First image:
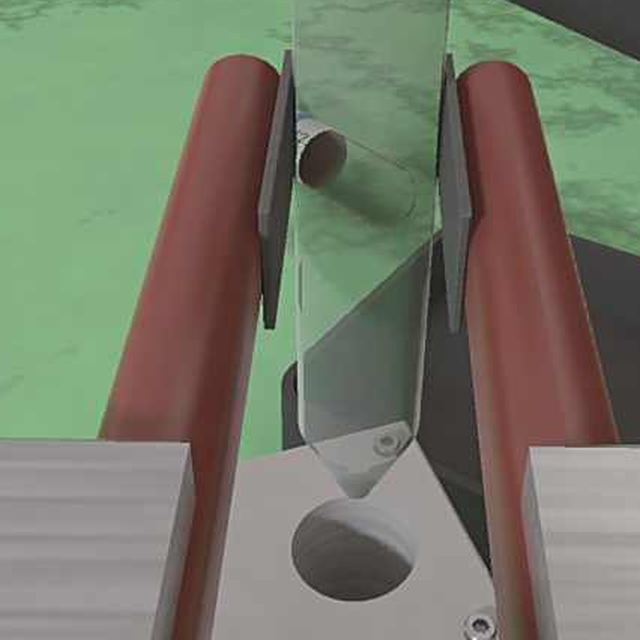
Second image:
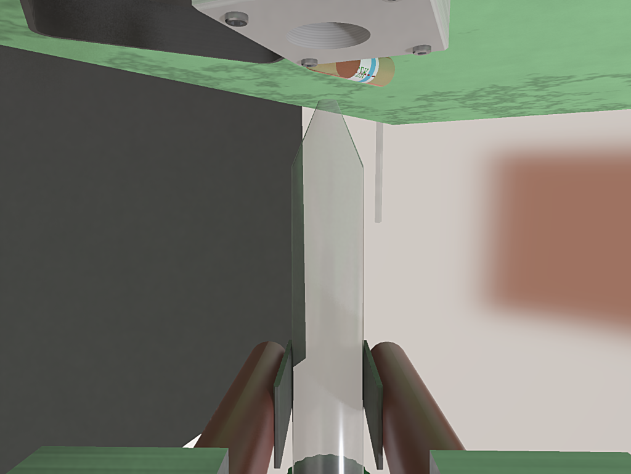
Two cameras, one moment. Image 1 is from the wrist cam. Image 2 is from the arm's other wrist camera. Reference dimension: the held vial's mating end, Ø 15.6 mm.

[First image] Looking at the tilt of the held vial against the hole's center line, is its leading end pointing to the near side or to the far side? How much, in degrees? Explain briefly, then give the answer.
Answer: Leading end at (357, 486)
50 mm back along its center line: (365, 191)
If it were straight, that would be at (364, 158)
The difference has a component of 29.8 px to the near side
At about 4.25 px/mm, that's 29.8 / 4.25 = 7.0 mm
Its tail end leans asin(7.0 / 50) = 8° that way, so its leading end points to the far side
Answer: far side, 8 deg
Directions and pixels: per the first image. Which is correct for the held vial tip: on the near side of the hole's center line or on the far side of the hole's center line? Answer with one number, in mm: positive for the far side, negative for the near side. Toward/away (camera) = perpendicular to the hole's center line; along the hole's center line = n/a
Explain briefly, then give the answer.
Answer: The first image: leading end at (357, 486), hole at (354, 545)
The second image: leading end at (327, 101), hole at (328, 37)
Let g be the gap along the axis, d the offset away from the first image's camera, and s the offset to the right in the first image
s ≈ 0.2 mm
In the first image it looks 7.2 mm out along the axis: 0.67 g + 0.75 d = 7.2
In the second image it looks 12.3 mm out along the axis: 0.96 g + 0.28 d = 12.3
Solving: g = 13.5 mm, d = -2.5 mm
Answer: -2.5
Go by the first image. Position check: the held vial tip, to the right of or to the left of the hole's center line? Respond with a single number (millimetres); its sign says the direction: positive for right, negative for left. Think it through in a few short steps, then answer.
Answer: Leading end at (357, 486), hole at (354, 545)
Gap along the axis ≈ 13.6 mm
Pushed straight in, it lands at (355, 560)
Its miss has a component of 1.2 px right
Scale that way ≈ 7.05 px/mm
Offset = 1.2 / 7.05 = 0.2 mm
Answer: 0.2
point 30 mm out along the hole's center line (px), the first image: (358, 376)
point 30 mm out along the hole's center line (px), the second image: (328, 178)
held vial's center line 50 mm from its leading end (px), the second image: (327, 334)
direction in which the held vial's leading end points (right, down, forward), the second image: [0.00, -1.00, -0.03]
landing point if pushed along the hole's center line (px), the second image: (327, 33)
